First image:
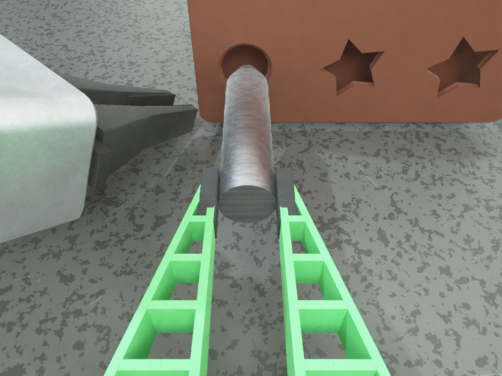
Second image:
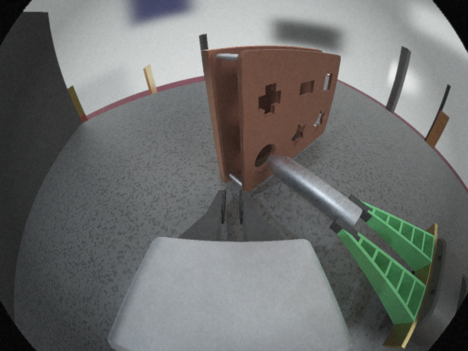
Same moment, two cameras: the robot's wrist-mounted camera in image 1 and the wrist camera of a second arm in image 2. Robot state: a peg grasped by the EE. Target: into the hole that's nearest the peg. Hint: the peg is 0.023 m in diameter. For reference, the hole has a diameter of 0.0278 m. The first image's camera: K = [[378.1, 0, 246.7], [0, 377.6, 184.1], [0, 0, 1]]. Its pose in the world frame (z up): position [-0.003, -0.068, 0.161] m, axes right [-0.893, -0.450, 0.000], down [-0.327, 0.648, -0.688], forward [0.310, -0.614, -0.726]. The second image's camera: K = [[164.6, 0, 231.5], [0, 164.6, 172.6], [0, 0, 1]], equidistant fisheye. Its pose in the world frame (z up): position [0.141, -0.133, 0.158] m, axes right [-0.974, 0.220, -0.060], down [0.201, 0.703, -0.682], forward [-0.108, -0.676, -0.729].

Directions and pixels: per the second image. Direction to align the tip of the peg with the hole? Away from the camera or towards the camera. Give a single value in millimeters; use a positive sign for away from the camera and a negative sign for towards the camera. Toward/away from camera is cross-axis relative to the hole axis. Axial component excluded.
-1
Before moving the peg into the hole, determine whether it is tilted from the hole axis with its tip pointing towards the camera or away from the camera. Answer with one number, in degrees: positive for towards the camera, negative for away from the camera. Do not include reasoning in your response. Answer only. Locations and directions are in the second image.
0
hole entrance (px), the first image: (244, 69)
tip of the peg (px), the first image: (247, 74)
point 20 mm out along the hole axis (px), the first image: (244, 88)
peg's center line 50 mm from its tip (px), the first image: (247, 129)
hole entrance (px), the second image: (265, 157)
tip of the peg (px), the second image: (270, 159)
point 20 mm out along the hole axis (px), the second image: (280, 167)
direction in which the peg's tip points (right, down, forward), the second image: [-0.64, -0.54, 0.56]
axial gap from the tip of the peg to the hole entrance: 6 mm
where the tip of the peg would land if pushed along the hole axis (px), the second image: (266, 156)
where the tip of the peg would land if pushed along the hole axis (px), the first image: (247, 69)
